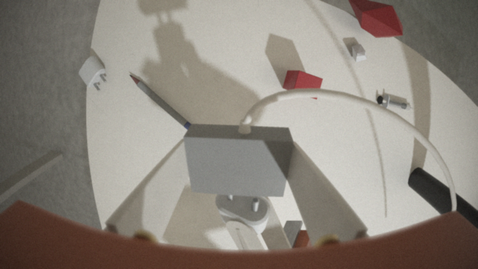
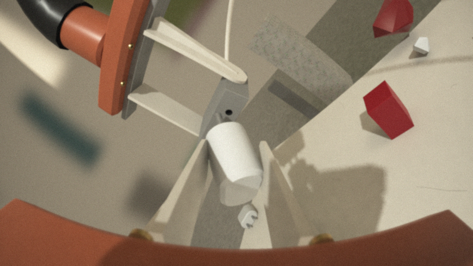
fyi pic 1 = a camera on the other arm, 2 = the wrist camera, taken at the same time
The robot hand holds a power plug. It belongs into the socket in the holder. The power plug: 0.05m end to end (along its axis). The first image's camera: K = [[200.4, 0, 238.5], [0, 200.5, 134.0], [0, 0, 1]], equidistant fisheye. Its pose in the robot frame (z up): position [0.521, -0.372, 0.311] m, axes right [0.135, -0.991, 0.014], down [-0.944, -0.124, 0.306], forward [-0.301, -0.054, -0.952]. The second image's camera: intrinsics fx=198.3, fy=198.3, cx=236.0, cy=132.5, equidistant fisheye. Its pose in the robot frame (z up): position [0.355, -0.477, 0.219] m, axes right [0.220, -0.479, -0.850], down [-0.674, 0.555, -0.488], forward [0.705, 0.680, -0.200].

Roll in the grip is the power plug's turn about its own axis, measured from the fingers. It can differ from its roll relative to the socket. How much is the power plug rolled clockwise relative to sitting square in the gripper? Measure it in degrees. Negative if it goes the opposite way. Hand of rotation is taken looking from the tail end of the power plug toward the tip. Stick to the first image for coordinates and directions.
1
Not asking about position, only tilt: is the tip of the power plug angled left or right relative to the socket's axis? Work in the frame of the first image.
Left
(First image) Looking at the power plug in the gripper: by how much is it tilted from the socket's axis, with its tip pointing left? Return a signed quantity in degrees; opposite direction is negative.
2
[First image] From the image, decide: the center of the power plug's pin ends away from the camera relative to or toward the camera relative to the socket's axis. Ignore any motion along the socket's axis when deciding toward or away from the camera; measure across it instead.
Toward
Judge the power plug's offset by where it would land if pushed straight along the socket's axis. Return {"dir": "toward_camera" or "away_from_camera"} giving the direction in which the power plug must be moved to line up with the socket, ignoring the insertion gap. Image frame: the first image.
{"dir": "away_from_camera"}
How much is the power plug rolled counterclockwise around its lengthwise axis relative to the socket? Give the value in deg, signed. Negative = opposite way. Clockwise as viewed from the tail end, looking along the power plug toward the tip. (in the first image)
24
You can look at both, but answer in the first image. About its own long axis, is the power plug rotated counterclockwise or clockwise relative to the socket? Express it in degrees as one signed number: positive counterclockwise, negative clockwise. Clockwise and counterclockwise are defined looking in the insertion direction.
24
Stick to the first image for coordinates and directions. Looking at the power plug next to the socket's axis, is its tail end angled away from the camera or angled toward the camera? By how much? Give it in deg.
Away, 20°
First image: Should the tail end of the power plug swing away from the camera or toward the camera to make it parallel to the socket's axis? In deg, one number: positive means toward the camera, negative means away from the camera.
20
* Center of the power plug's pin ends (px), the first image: (241, 194)
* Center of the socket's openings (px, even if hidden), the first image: (242, 186)
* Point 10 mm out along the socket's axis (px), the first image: (242, 197)
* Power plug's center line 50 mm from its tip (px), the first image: (243, 218)
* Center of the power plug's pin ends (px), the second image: (218, 124)
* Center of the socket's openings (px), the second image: (223, 122)
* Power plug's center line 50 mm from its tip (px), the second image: (242, 192)
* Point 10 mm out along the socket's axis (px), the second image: (222, 132)
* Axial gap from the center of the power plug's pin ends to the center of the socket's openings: 4.0 mm
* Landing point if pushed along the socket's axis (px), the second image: (218, 121)
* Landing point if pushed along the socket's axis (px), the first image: (242, 189)
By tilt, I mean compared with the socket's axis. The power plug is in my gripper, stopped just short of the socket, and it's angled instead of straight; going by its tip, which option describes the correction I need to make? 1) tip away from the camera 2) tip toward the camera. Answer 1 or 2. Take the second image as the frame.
1
